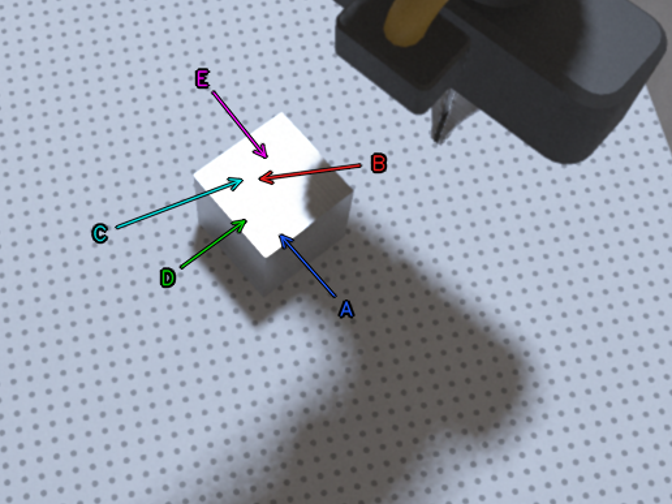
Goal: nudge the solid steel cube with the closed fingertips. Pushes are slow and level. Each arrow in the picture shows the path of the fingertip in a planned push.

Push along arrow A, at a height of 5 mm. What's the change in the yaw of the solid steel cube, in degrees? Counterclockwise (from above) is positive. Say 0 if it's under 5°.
0
